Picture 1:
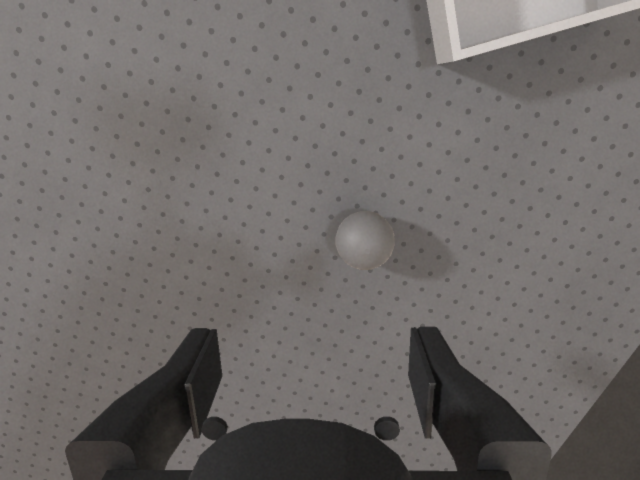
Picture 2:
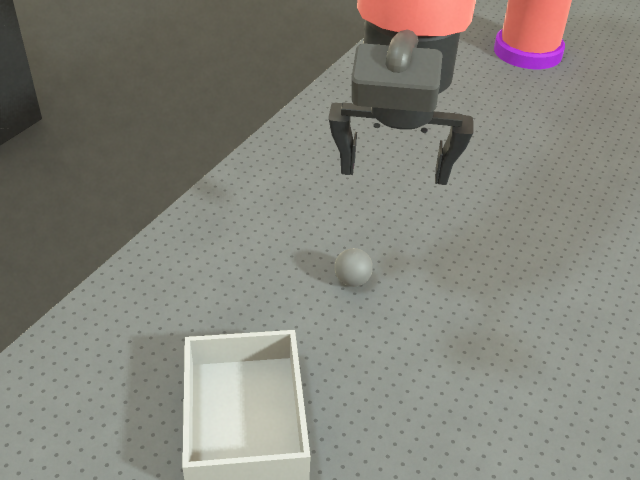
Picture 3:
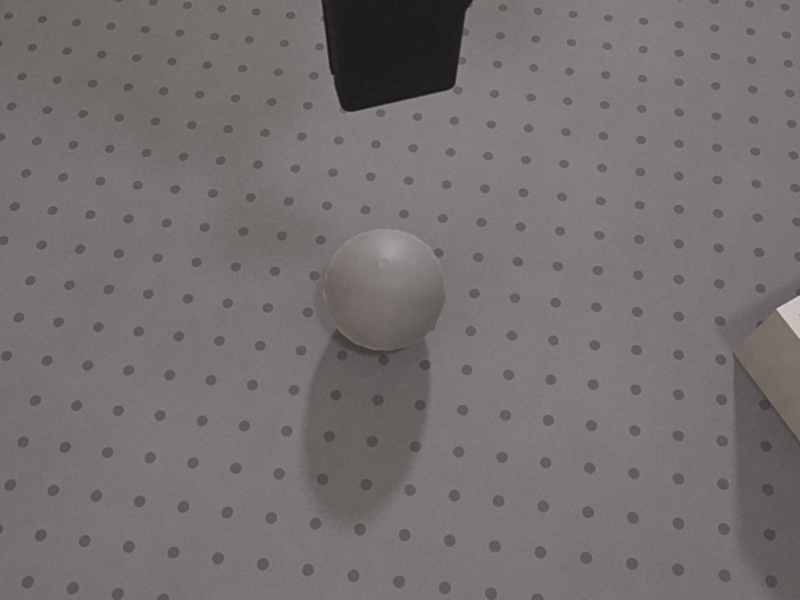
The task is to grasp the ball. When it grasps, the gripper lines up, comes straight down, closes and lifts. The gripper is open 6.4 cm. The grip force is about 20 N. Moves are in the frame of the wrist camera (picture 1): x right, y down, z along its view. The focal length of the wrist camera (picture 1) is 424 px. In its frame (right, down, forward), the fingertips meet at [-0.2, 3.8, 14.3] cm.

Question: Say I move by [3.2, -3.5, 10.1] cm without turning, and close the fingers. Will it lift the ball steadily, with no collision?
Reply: Yes.
